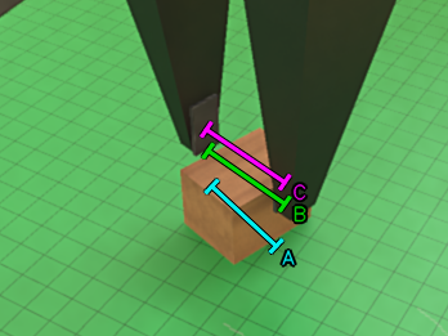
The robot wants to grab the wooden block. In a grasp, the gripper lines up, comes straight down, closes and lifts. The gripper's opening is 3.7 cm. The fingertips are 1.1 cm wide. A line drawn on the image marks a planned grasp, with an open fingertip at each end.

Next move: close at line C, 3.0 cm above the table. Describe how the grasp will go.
The fingers miss it, and close on air.
